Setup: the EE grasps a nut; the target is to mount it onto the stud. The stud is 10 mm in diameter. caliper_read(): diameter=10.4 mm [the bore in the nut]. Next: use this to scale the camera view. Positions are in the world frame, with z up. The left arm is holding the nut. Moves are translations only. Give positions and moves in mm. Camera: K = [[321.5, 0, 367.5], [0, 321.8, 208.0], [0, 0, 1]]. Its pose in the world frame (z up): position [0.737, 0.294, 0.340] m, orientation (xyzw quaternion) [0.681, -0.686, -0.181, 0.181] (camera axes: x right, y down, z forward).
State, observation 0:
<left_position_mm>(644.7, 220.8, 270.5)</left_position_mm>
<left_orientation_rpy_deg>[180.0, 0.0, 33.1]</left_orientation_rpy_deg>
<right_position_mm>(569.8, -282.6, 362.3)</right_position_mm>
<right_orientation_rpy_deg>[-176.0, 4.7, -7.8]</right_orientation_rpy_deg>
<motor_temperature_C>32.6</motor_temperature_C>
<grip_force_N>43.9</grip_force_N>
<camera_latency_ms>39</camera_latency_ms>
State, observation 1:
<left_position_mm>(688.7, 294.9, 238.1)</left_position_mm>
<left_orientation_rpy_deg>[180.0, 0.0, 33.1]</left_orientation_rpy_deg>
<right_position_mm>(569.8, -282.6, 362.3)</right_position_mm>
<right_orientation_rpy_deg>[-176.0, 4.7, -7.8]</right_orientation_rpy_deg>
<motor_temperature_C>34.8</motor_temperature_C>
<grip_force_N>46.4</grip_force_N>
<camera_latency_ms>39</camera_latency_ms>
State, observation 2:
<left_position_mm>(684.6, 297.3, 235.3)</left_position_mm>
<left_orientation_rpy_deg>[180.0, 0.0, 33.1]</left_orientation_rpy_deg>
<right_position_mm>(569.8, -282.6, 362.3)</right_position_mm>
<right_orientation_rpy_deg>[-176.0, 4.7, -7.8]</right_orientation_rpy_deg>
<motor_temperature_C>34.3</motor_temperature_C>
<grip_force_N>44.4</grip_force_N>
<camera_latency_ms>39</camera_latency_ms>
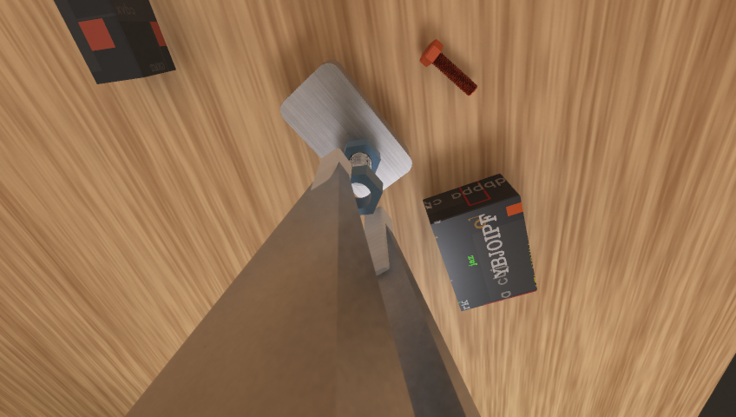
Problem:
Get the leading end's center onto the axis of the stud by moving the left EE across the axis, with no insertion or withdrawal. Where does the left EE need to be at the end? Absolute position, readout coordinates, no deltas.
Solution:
(684.6, 297.3, 235.3)

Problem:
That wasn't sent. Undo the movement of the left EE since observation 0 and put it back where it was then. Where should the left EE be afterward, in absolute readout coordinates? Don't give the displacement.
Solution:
(644.7, 220.8, 270.5)

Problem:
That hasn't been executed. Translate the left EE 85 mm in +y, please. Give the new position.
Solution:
(684.6, 382.3, 235.3)
